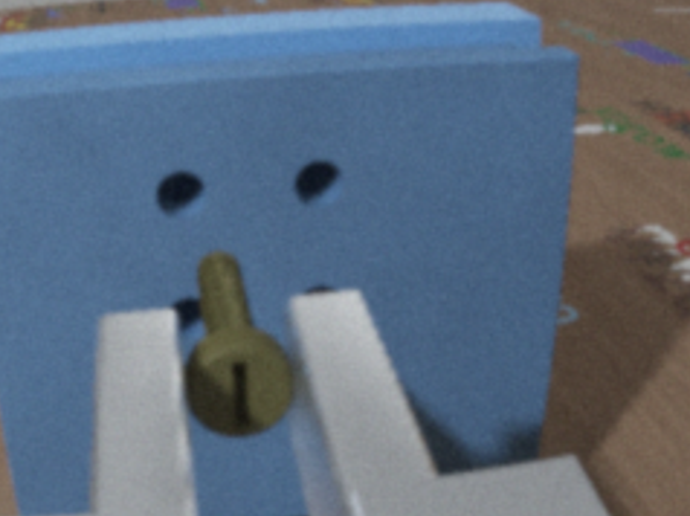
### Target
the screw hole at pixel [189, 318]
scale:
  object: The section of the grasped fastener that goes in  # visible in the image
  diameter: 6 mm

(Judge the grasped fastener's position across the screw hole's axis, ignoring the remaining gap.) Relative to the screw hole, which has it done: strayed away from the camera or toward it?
toward
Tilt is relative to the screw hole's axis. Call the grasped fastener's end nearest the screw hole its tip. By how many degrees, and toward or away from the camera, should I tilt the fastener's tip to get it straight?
2 degrees, toward the camera.
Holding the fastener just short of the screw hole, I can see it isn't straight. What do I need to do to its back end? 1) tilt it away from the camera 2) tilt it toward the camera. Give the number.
1
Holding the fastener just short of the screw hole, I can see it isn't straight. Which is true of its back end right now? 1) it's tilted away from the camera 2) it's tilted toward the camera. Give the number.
2
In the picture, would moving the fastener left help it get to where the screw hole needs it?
Yes
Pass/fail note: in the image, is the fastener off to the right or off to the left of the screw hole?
Off to the right
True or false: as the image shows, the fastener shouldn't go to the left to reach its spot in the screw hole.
False
